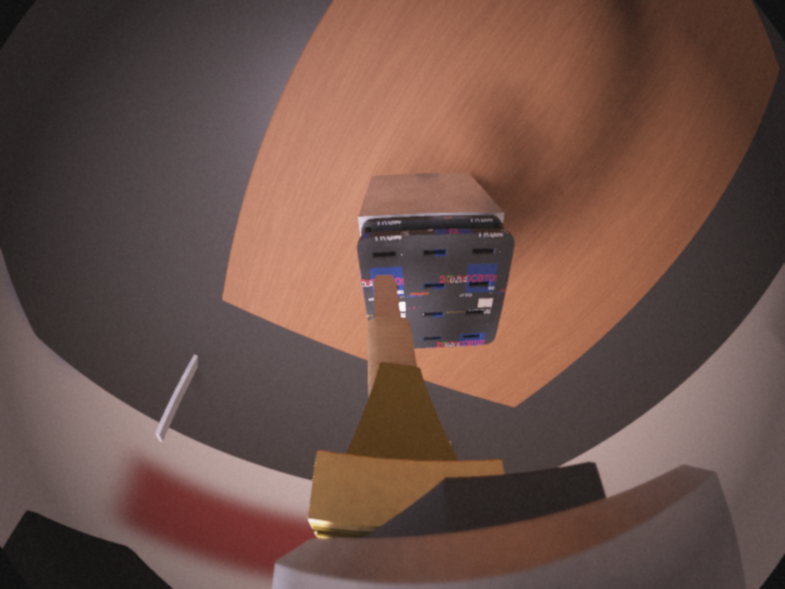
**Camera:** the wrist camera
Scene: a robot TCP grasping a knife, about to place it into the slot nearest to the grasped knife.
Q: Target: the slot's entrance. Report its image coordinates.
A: (384, 255)
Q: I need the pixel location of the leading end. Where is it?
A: (384, 275)
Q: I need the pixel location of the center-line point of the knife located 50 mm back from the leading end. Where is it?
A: (389, 338)
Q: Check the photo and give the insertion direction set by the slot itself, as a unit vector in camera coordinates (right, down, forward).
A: [0.01, -0.61, 0.79]
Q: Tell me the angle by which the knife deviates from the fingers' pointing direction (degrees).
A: 4°
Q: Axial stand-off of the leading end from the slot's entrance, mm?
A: 27.8 mm
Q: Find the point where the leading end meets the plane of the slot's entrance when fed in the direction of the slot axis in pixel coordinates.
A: (385, 251)
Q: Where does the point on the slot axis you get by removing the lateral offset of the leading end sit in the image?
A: (383, 279)
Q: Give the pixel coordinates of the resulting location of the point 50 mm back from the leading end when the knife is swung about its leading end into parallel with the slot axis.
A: (380, 339)
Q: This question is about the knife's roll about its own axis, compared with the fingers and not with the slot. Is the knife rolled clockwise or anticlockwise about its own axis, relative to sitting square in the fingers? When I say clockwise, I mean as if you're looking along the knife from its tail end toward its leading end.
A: Anticlockwise
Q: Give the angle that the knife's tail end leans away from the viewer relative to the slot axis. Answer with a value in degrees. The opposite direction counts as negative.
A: 0
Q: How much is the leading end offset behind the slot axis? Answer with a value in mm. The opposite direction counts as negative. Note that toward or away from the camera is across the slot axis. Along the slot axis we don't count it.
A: -2.8
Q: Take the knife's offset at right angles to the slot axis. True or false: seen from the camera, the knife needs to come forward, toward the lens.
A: False
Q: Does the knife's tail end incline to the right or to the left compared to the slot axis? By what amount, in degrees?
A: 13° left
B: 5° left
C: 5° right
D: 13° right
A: C
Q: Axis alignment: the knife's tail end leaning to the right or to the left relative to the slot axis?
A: Right
